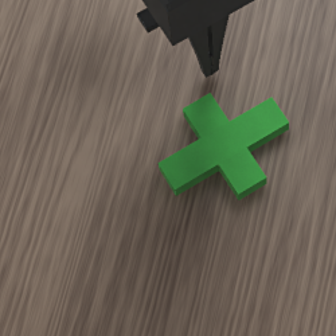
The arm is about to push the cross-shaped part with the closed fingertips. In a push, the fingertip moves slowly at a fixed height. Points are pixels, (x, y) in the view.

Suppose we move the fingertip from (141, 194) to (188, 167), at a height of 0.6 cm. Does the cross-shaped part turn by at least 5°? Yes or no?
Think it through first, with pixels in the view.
In the view, it goes mostly right.
The center of mass is at (224, 146).
The push's line passes through the center of mass.
Pushing right, through the center of mass, slides it with almost no turn.
Answer: No
